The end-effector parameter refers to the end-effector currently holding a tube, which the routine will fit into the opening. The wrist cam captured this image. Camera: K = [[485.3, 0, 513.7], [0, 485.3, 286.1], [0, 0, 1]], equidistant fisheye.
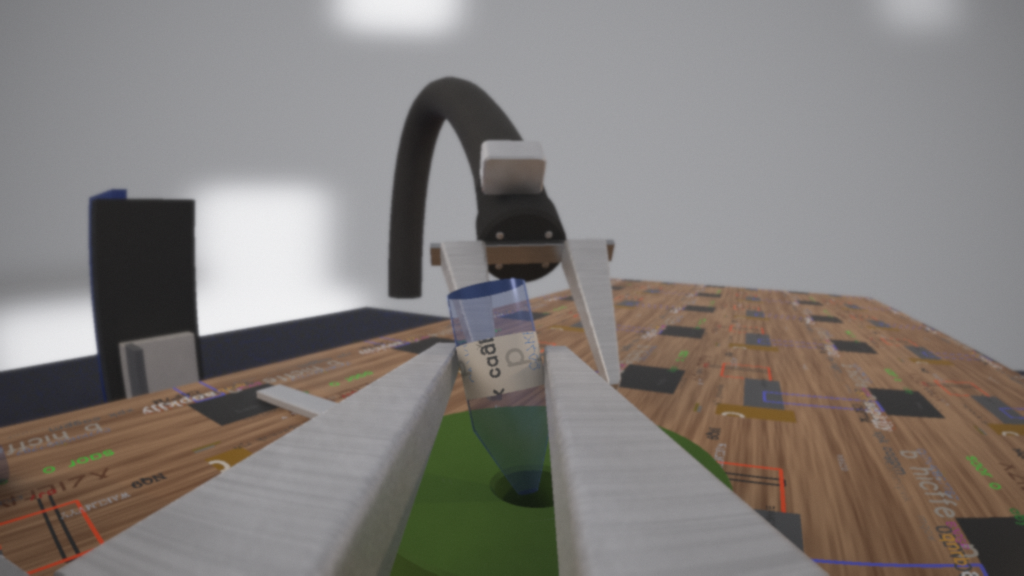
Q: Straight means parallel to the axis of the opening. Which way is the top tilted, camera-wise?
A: Away from the camera.
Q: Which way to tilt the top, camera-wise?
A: Toward the camera.
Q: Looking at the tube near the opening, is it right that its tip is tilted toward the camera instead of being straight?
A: Yes
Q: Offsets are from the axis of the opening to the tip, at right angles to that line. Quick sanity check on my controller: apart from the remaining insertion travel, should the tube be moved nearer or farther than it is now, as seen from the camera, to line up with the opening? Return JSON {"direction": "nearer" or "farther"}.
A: {"direction": "farther"}
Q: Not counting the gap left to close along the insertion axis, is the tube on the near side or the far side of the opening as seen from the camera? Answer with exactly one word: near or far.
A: near
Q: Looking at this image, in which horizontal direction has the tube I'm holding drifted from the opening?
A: To the left.
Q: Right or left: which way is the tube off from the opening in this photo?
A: It's off to the left.
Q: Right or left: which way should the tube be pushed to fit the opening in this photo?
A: It should be pushed to the right.
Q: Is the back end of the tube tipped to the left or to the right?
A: left
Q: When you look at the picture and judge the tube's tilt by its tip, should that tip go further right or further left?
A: The tip should go further left.
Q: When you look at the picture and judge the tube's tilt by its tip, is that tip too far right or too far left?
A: The tip is too far right.
